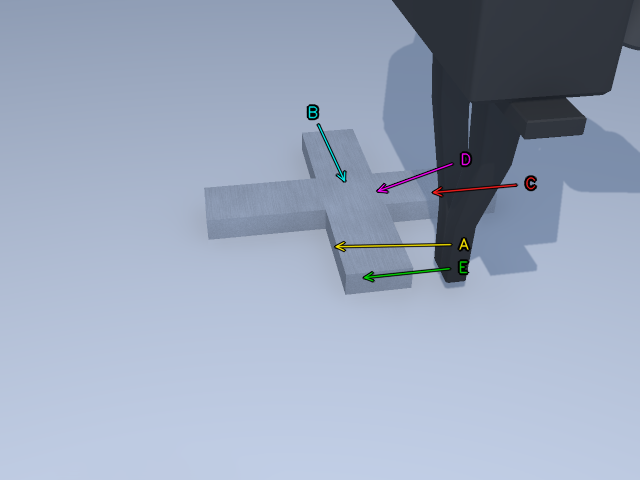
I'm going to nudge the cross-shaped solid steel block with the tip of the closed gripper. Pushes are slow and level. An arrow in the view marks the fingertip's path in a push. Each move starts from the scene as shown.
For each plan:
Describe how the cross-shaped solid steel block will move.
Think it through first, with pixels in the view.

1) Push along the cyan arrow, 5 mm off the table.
Center of mass: (349, 200)
Path: (318, 124) to (344, 180)
Looking along the push, its line passes 2 mm left of the center of mass.
That leaves almost no lever to turn it.
Answer: It slides along with almost no turn.

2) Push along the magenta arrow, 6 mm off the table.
Center of mass: (349, 200)
Path: (452, 163) to (378, 190)
Looking along the push, its line passes 1 mm left of the center of mass.
The fingertip meets that side 66° from head-on, so it slides along it, and the force ends up left of the center of mass.
That turns it clockwise.
Answer: It slides, and turns clockwise by about 15° (seen from above).

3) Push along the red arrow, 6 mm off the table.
Center of mass: (349, 200)
Path: (516, 185) to (433, 192)
The line of the push goes through the center of mass.
That leaves almost no lever to turn it.
Answer: It slides along with almost no turn.
